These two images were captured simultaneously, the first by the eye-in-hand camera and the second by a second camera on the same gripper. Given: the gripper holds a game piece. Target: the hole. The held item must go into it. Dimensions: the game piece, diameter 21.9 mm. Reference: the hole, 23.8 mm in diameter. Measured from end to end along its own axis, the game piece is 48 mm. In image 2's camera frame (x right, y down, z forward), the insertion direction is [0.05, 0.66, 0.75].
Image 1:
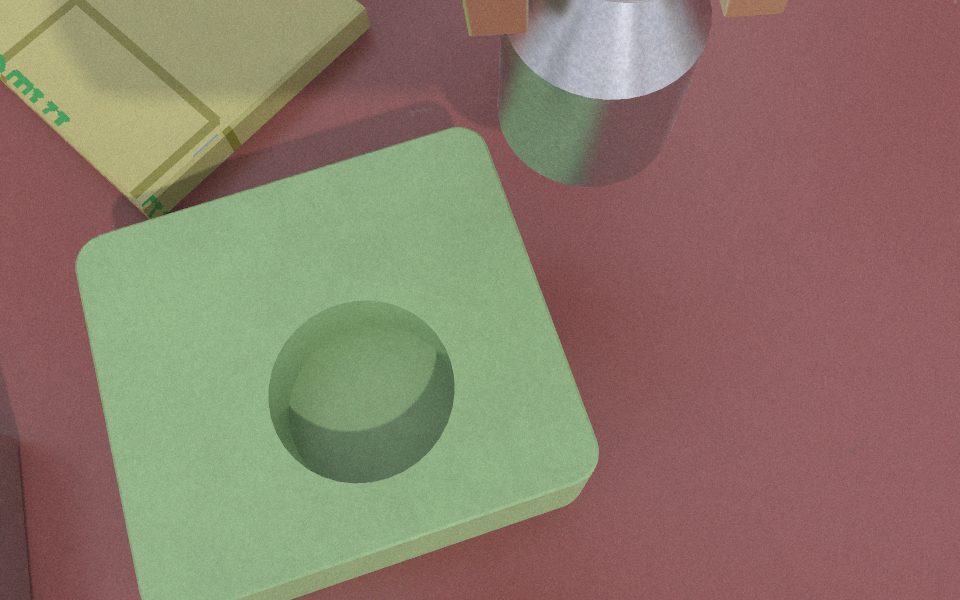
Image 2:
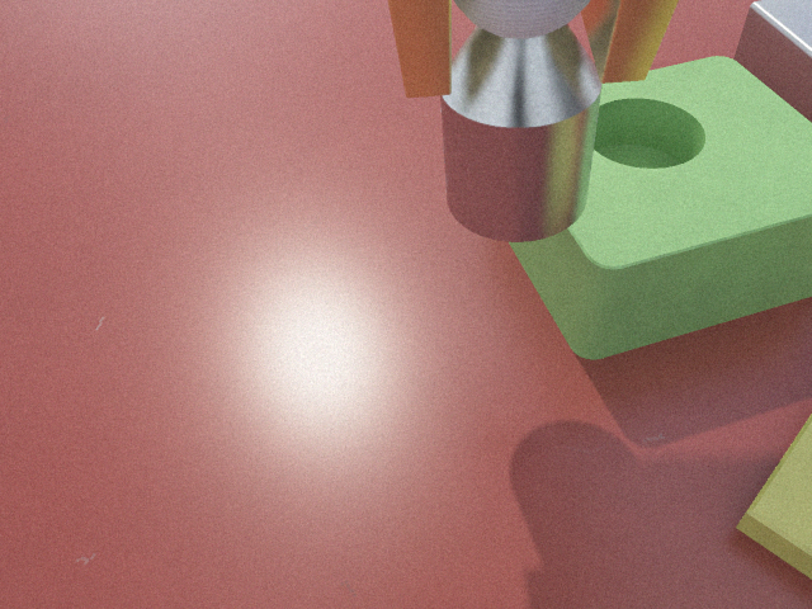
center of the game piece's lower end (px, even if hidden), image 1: (584, 109)
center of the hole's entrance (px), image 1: (361, 388)
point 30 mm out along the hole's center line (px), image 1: (315, 317)
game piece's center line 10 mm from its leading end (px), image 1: (594, 64)
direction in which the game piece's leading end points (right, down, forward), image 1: [0.00, 0.32, 0.95]
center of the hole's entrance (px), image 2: (643, 131)
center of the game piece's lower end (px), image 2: (515, 196)
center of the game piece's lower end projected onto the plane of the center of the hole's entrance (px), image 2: (512, 250)
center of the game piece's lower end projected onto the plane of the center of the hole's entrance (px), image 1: (577, 154)

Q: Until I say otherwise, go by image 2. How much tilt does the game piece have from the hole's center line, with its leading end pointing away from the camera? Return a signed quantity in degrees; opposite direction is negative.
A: 0.5

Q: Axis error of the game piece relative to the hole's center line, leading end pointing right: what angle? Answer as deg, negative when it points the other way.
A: 1.7

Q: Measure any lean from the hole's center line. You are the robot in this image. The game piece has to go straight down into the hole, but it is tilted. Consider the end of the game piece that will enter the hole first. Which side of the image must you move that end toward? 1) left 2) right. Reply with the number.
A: 1

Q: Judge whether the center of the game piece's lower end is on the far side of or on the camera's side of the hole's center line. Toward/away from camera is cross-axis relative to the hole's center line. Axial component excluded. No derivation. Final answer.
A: camera's side
